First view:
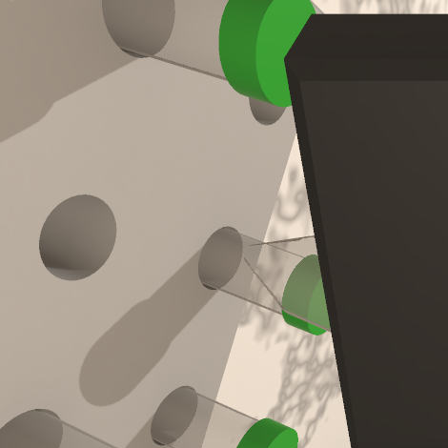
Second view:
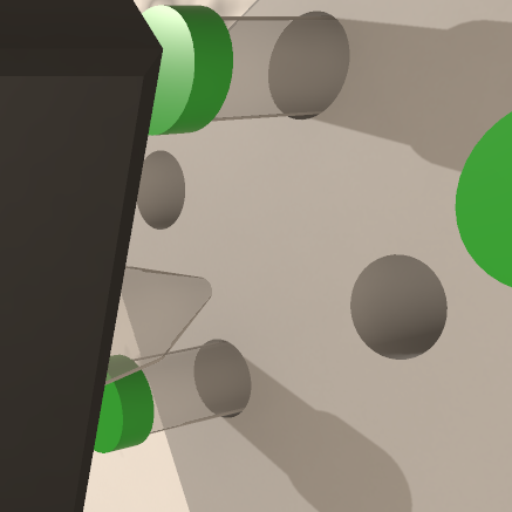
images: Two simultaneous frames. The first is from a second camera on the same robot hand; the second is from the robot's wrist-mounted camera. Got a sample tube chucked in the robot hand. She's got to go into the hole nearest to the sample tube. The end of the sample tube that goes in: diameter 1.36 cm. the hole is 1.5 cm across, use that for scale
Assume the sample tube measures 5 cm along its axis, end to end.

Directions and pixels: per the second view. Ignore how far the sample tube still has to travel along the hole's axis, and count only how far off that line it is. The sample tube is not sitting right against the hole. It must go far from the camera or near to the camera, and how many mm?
Near to the camera, by 8.5 mm.

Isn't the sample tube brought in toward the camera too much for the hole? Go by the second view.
No

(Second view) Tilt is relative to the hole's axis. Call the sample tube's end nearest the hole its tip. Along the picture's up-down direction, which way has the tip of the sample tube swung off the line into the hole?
Upward

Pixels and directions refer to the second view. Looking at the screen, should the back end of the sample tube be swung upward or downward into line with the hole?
upward

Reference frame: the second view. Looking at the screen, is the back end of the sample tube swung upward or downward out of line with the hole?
downward

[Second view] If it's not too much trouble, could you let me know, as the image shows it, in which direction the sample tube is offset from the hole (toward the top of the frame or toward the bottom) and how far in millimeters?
Toward the top of the frame, 7.5 mm

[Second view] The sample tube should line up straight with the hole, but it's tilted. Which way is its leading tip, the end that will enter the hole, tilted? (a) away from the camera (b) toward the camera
a
